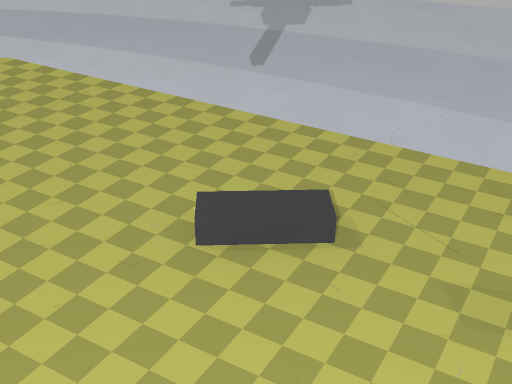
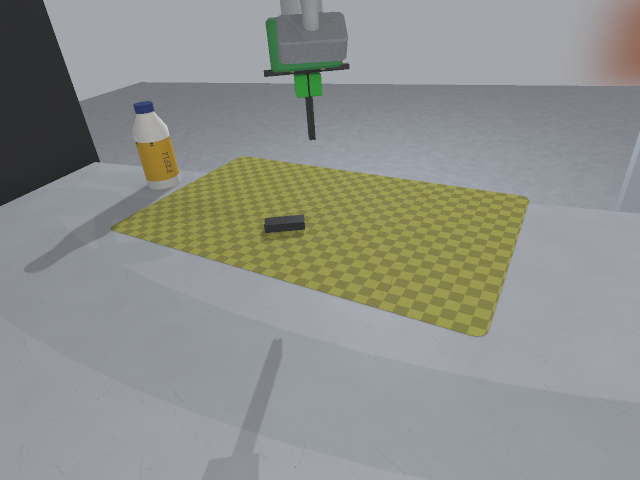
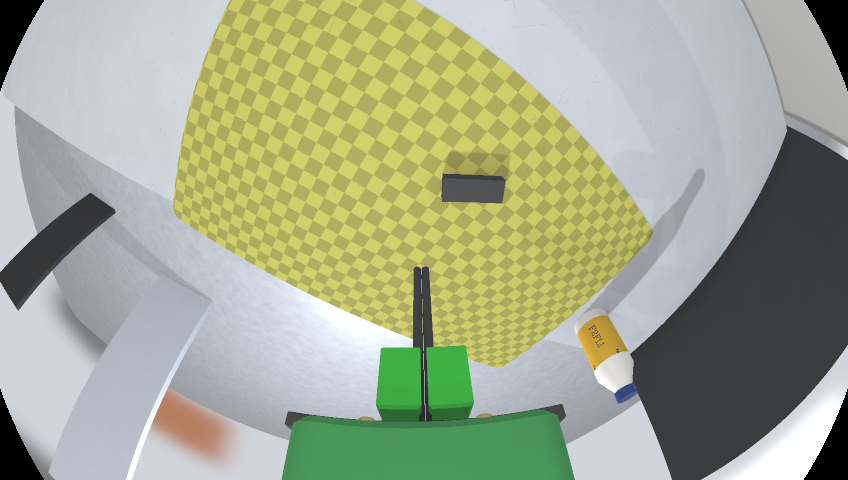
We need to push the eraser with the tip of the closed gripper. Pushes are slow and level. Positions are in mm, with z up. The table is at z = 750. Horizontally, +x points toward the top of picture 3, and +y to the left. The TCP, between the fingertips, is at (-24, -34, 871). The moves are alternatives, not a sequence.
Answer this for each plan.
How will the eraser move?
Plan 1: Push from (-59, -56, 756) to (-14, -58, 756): It slides, and turns clockwise by about 40° (seen from above).
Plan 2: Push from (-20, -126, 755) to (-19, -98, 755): It slides along with almost no turn.
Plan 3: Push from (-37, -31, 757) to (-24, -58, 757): It slides along with almost no turn.
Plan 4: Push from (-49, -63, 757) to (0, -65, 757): It slides, and turns clockwise by about 60° (seen from above).
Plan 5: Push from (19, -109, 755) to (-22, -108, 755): It slides, and turns clockwise by about 35° (seen from above).
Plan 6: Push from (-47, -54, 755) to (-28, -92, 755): It slides, and turns counterclockwise by about 10° (seen from above).
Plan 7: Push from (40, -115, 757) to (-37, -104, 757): It slides, and turns clockwise by about 50° (seen from above).
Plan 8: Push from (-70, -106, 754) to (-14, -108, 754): It slides, and turns counterclockwise by about 40° (seen from above).
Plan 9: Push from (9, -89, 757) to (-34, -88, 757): It slides, and turns clockwise by about 60° (seen from above).
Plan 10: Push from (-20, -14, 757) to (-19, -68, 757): It slides along with almost no turn.
